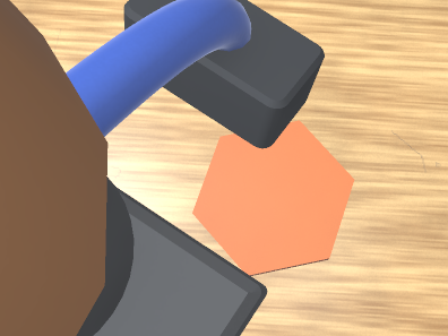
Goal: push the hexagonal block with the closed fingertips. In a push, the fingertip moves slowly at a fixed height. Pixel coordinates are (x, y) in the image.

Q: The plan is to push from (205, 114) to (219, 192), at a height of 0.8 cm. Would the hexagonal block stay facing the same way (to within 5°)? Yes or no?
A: No
